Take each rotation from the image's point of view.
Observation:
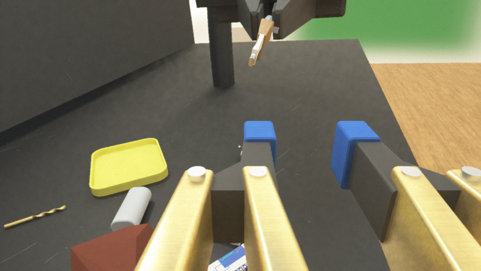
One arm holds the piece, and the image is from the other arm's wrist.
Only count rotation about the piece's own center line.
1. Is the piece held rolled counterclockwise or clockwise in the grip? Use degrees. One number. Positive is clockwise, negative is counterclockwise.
16
